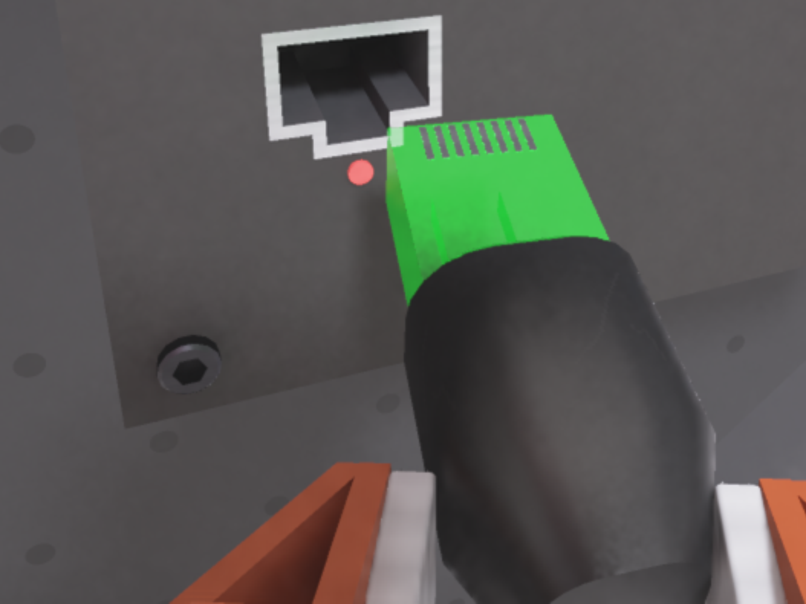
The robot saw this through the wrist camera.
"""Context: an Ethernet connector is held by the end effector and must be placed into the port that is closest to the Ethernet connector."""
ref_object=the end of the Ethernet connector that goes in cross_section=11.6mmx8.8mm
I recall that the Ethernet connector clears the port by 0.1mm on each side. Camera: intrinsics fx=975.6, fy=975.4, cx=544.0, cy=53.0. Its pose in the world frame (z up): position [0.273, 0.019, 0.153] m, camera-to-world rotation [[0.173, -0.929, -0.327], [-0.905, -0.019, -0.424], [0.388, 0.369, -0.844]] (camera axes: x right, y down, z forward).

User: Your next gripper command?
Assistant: Tilt the Ethernet connector's back end 7° right and 10° up in the image, pivoting on its tip. Move the Ethernet connector 5 mm left and 2 mm up in the image. Then guide it straight in.
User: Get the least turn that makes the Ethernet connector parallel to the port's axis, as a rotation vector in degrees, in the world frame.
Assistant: [5, 12, 0]
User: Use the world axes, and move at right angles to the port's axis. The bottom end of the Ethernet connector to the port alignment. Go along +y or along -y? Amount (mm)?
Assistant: +y, 6 mm
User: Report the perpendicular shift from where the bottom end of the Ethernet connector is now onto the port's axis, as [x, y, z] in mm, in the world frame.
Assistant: [1.2, 5.6, 0.0]
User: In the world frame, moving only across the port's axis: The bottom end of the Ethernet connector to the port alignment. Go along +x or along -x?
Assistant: +x
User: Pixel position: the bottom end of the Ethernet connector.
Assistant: [467, 155]
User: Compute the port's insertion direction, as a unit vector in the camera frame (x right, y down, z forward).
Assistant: [-0.39, -0.37, 0.84]
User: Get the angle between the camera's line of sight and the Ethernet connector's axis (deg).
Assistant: 41°
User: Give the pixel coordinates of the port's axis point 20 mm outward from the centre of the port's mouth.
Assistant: [430, 204]
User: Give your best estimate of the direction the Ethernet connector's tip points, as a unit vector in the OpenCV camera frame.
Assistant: [-0.27, -0.55, 0.79]
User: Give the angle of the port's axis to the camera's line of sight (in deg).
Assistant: 27°
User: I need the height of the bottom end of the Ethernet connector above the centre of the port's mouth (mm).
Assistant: 12 mm
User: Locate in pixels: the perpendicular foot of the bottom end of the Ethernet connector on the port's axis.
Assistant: [394, 142]
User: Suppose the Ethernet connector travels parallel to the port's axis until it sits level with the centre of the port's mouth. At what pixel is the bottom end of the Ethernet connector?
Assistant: [422, 91]
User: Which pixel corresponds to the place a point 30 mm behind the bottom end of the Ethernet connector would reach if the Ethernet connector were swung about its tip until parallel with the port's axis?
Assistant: [680, 459]
